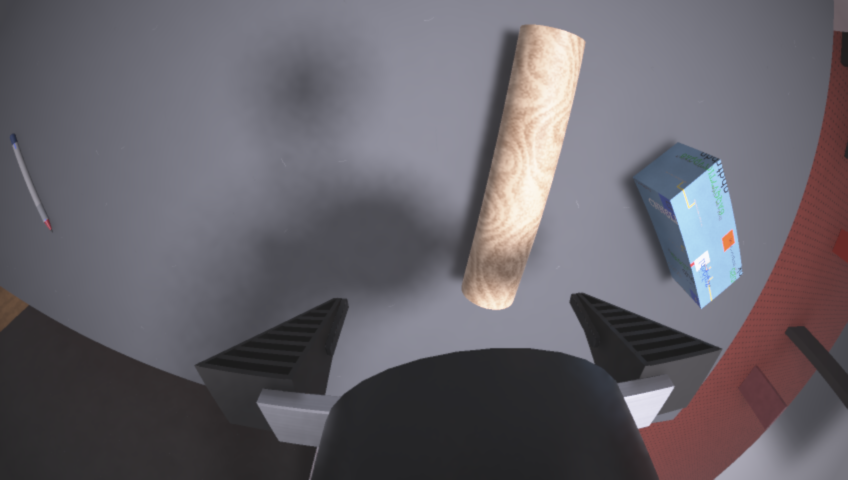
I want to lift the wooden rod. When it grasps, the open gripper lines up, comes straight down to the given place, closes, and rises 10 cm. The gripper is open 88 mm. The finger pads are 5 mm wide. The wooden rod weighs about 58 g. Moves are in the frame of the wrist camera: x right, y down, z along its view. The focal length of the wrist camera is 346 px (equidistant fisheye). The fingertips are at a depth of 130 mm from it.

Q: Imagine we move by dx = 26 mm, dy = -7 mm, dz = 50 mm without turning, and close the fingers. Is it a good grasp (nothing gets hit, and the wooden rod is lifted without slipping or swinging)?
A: Yes.

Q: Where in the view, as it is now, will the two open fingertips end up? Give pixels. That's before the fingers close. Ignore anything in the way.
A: (417, 274) and (576, 269)

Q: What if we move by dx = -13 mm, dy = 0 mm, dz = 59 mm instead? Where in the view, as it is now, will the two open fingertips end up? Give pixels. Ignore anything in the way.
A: (348, 283) and (506, 281)

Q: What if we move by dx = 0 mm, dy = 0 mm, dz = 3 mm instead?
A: (350, 301) and (566, 296)
